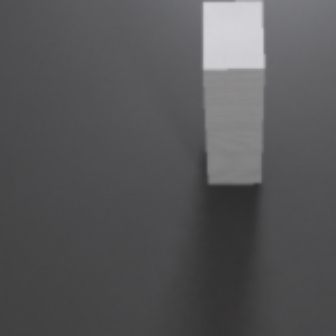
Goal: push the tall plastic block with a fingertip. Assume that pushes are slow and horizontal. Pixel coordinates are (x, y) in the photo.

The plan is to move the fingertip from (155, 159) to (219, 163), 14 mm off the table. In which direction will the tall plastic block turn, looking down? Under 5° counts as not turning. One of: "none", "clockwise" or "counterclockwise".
counterclockwise
